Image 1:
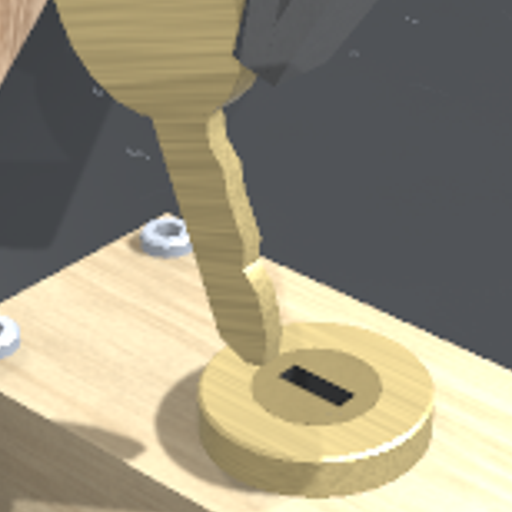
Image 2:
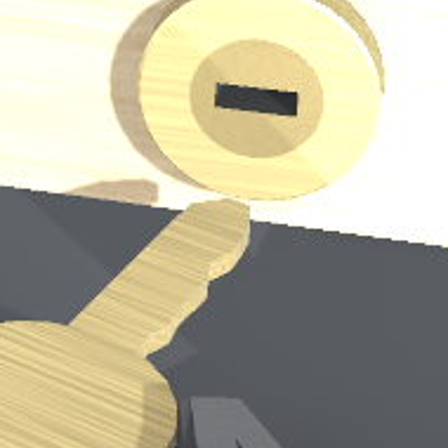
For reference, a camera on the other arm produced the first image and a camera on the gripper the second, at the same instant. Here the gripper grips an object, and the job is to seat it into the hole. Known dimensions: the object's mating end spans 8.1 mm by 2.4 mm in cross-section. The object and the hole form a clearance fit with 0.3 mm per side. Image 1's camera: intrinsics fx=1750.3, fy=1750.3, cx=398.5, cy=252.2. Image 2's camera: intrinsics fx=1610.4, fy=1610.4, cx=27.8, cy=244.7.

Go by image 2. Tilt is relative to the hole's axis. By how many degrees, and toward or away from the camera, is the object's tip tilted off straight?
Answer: 5 degrees, toward the camera.
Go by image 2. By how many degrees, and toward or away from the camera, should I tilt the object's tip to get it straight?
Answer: 5 degrees, away from the camera.
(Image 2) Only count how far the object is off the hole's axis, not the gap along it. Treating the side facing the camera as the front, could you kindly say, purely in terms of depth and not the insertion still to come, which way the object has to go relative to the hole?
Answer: Toward the front
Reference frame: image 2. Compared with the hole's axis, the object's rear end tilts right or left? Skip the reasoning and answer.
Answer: left
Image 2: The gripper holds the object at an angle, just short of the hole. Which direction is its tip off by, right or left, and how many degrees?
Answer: Right, 19 degrees
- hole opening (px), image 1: [316, 385]
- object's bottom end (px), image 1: [262, 359]
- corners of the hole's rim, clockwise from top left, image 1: [276, 376], [294, 364], [356, 395], [339, 407]
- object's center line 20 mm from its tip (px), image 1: [208, 179]
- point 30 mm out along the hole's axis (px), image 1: [322, 139]
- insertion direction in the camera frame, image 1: [-0.04, 0.85, 0.52]
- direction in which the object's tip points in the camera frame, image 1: [0.24, 0.91, 0.35]
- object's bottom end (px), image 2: [238, 210]
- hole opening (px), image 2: [256, 99]
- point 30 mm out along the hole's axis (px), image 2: [210, 260]
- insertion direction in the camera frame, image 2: [0.25, -0.55, 0.80]
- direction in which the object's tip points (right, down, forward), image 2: [0.55, -0.50, 0.66]
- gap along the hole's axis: 0.0081 m
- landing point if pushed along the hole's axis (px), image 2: [249, 170]
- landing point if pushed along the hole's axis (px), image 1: [262, 423]
